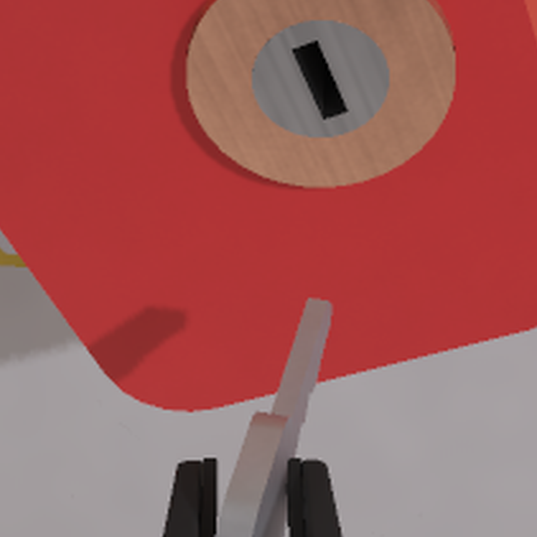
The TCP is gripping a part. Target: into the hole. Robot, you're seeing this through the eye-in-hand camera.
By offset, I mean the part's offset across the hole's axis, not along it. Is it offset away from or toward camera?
Away
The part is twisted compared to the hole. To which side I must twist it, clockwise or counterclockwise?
Counterclockwise
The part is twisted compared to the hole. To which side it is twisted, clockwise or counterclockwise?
Clockwise
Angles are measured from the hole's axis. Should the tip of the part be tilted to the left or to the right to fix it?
The tip should be tilted to the left.
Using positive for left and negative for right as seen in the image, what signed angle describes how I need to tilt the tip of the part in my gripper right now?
11°
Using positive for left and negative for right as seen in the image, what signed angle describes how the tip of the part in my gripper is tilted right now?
-11°
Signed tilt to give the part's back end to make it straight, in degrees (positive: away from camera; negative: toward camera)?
+3°
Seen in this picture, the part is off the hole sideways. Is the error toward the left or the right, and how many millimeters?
Toward the right, 0.7 mm
